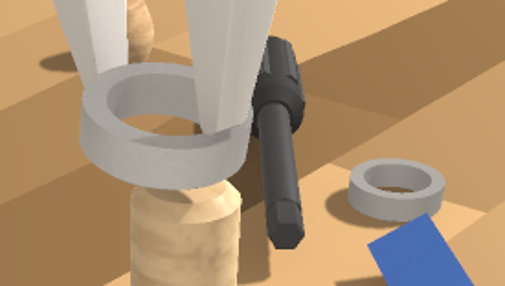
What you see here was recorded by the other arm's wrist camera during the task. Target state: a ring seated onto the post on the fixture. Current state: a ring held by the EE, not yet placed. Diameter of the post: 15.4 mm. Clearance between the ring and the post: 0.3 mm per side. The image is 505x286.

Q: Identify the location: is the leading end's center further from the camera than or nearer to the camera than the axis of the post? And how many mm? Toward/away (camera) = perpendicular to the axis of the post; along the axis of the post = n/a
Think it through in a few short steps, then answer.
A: Leading end at [162, 144], post at [185, 184]
Gap along the axis ≈ 6.9 mm
Pushed straight on, it lands at [162, 192]
Its miss has a component of 8.1 px nearer to the camera
Scale that way ≈ 3.26 px/mm
Offset = 8.1 / 3.26 = 2.5 mm
Answer: nearer, 2.5 mm

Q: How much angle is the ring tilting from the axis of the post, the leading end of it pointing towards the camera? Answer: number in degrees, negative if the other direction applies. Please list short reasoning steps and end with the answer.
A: If it were straight, the ring would be seen about 66° from end-on
It's seen about 59° from end-on
Its top leans 66 - 59 = 7° nearer to the camera, so its leading end points further from the camera
Answer: -7

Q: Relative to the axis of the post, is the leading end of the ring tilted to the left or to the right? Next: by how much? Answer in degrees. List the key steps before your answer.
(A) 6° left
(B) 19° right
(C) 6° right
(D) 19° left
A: Leading end at [162, 144]
10 mm back along its center line: [171, 75]
If it were straight, that would be at [163, 71]
The difference has a component of 7.8 px to the right
At about 7.89 px/mm, that's 7.8 / 7.89 = 1.0 mm
Its top leans asin(1.0 / 10) = 6° that way, so its leading end points to the left
Answer: A

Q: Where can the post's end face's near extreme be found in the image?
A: [185, 203]

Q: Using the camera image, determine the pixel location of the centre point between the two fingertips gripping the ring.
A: [163, 115]

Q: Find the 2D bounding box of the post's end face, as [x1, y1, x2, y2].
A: [144, 167, 226, 203]

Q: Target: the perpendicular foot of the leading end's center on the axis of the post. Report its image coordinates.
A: [186, 137]
